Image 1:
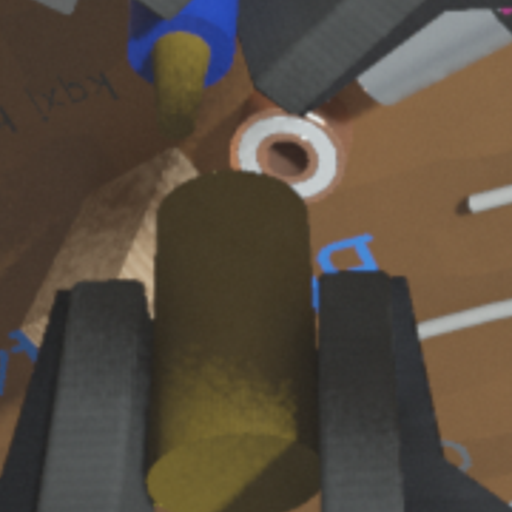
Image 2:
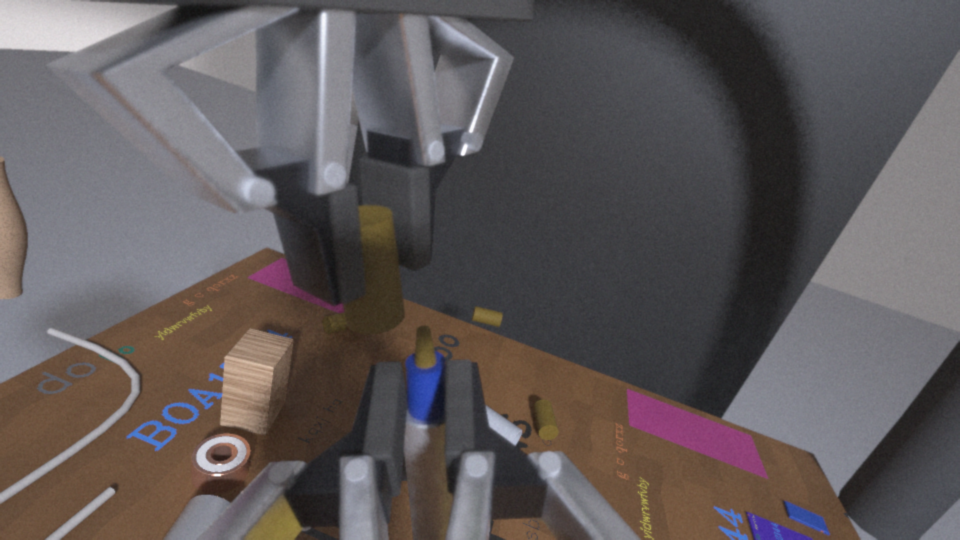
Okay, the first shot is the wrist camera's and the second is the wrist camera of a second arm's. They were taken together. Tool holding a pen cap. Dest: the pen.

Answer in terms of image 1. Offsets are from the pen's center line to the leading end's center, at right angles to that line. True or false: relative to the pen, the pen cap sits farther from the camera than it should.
True
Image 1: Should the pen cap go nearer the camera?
Yes
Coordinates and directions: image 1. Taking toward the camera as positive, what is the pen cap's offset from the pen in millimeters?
-12.1 mm
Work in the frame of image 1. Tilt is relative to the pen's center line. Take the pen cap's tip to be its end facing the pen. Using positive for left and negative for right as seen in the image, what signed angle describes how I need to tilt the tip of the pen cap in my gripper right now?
-1.7°
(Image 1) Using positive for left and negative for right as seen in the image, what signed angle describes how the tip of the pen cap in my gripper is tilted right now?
1.7°
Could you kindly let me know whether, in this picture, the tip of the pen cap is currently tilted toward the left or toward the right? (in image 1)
The tip is tilted toward the left.
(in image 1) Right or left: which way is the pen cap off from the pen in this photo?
It's off to the right.
